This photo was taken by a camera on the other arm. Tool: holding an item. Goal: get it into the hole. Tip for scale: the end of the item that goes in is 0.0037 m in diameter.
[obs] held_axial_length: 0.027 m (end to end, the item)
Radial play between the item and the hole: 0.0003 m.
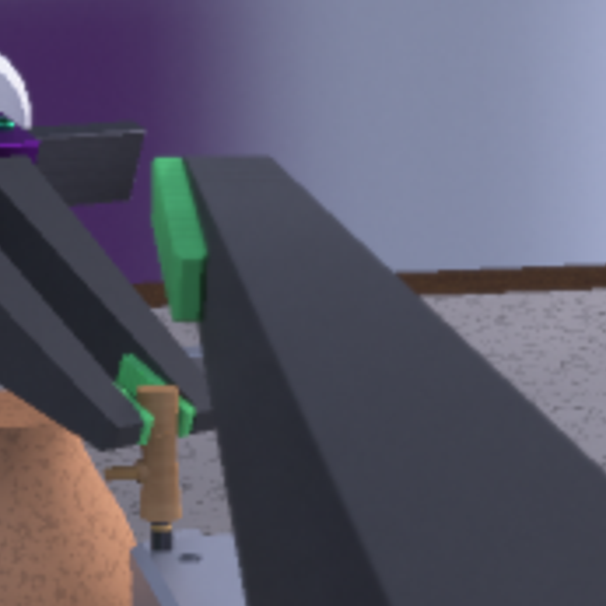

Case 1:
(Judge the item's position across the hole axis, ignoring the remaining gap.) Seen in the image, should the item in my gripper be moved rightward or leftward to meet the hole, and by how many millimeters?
Rightward, 4 mm
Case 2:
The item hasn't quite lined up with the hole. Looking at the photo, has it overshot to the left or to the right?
It has overshot to the left.
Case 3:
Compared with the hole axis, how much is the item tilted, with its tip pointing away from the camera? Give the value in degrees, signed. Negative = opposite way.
-4
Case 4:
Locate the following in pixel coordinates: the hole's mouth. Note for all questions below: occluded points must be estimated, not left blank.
(189, 558)
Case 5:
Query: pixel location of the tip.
(161, 549)
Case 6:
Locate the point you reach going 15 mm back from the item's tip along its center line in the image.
(159, 461)
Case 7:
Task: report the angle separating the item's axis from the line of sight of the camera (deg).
73
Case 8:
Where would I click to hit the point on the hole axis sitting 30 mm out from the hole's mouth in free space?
(183, 383)
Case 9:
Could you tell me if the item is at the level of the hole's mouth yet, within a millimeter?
yes
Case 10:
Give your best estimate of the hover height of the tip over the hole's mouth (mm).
1
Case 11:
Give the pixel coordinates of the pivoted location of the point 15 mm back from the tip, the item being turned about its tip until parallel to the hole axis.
(158, 463)
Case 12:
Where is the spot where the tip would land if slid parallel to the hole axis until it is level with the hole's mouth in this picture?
(162, 553)
